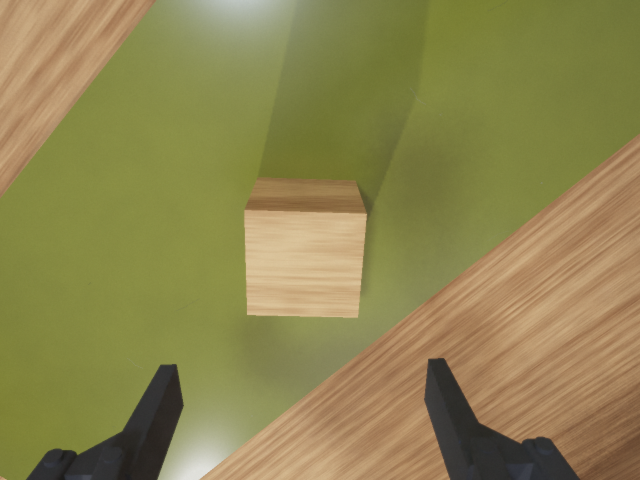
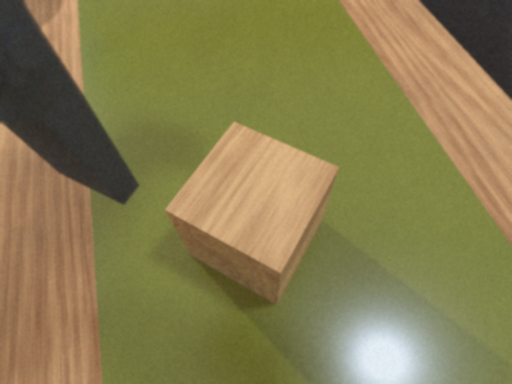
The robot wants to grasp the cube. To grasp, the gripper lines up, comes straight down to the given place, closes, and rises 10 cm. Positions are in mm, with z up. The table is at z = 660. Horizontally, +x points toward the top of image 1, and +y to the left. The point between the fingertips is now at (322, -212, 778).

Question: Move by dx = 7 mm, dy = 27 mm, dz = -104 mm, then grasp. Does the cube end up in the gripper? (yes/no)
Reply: no
